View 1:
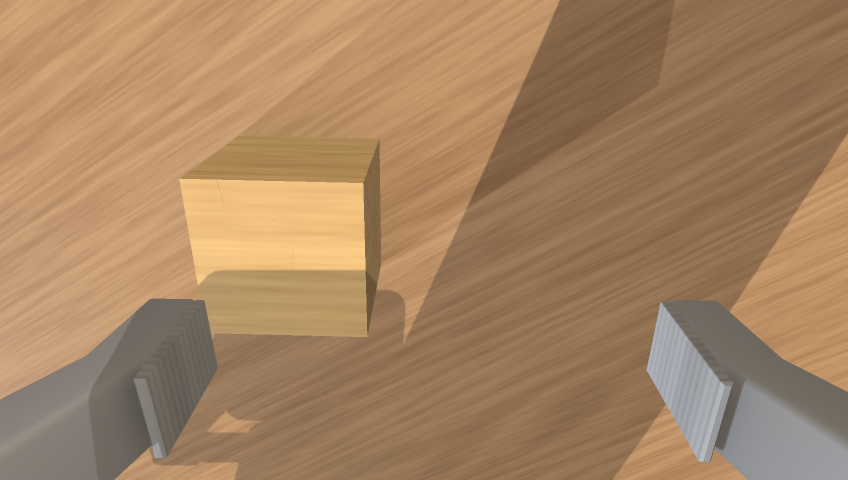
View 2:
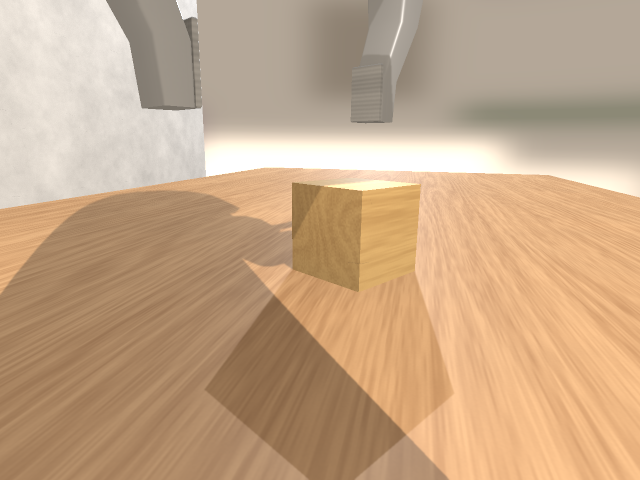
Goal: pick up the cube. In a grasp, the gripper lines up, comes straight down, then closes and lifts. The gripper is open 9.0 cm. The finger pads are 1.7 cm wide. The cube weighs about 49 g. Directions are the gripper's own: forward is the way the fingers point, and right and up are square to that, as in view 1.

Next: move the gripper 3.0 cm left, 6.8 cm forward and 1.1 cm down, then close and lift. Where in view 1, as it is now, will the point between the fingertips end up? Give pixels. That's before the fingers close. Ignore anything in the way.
[340, 244]

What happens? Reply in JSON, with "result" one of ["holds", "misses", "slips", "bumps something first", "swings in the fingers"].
{"result": "holds"}

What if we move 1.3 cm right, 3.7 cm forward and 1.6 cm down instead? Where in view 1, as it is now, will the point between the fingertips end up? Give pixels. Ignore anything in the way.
[477, 307]

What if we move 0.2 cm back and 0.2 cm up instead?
[431, 330]
